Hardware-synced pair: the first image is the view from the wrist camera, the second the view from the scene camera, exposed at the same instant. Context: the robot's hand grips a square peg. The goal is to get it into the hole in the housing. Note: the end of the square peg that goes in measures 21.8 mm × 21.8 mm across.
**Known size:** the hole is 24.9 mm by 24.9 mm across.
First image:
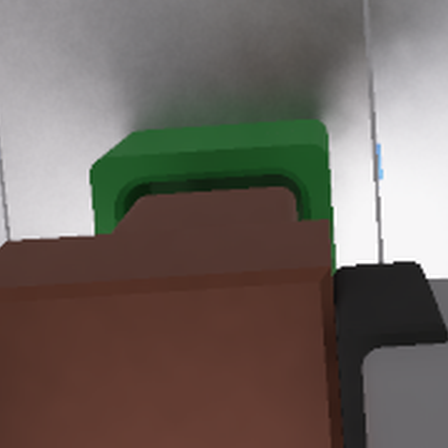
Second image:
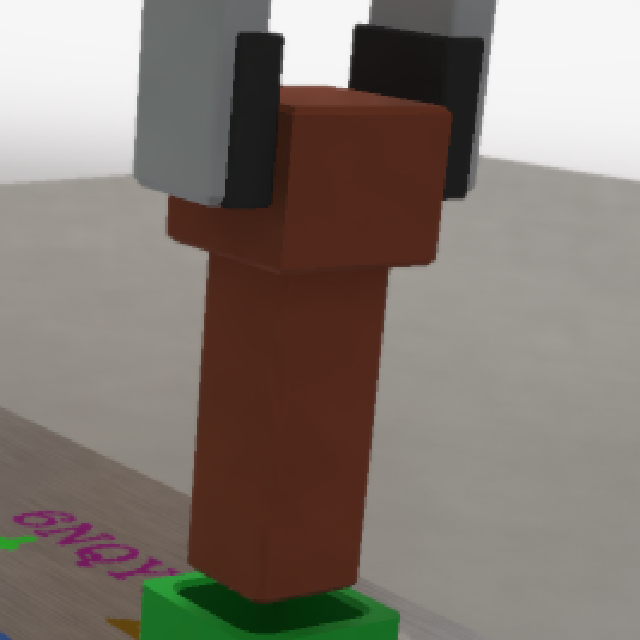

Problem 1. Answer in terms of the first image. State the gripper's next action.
It's lined up and straight, so guide it straight in.
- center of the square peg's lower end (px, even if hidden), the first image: (220, 269)
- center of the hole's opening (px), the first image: (217, 268)
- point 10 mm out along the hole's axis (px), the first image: (211, 283)
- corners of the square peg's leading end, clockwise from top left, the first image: (141, 202), (287, 192), (298, 335), (154, 344)
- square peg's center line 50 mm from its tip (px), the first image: (187, 368)
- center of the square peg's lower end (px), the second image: (271, 577)
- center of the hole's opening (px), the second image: (270, 598)
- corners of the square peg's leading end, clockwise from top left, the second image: (190, 567), (282, 551), (353, 587), (259, 605)
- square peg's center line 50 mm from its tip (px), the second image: (296, 284)
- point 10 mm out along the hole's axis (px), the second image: (275, 543)
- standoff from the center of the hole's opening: 4.2 mm
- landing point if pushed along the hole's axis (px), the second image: (269, 600)
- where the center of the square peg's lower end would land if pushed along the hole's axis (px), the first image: (222, 263)
